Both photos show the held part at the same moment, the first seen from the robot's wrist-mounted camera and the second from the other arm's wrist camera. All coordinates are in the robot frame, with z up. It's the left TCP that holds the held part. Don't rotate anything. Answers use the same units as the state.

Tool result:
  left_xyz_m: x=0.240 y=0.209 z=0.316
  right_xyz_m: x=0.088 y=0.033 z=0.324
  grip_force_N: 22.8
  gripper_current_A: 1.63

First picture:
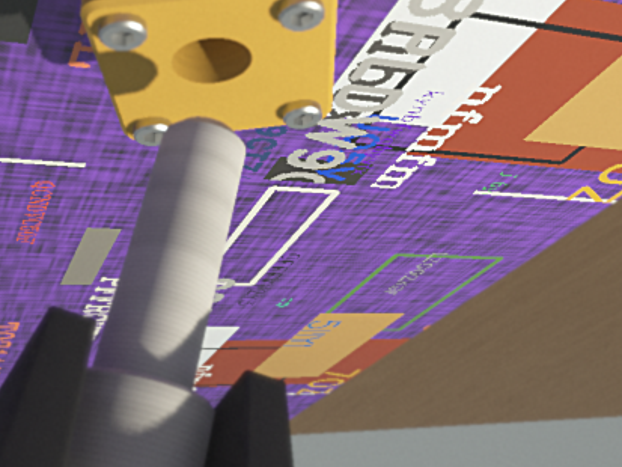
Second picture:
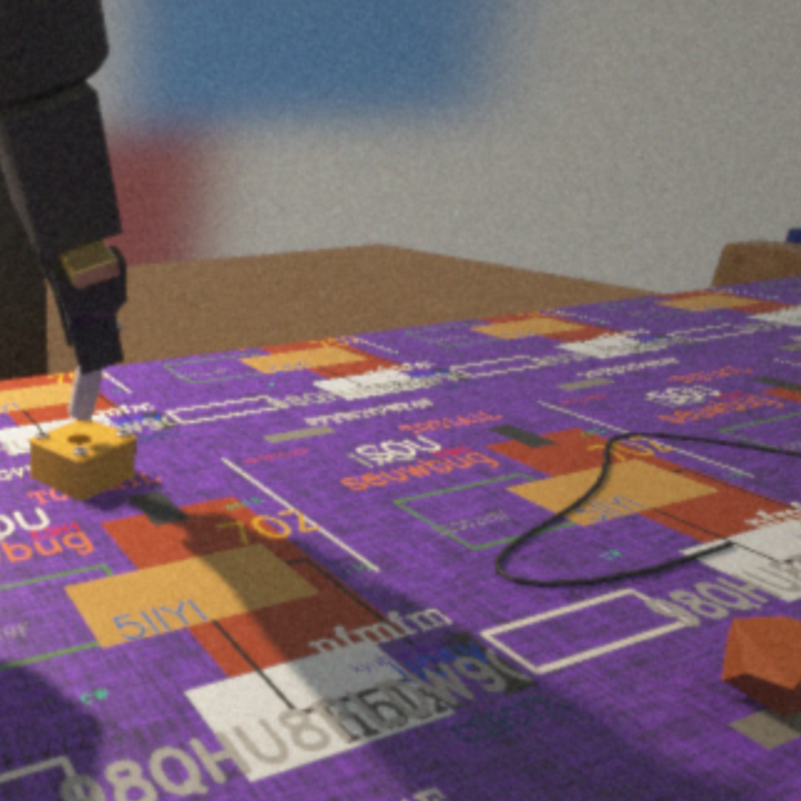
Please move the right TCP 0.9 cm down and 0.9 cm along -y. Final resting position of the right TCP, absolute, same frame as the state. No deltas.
x=0.088 y=0.024 z=0.315
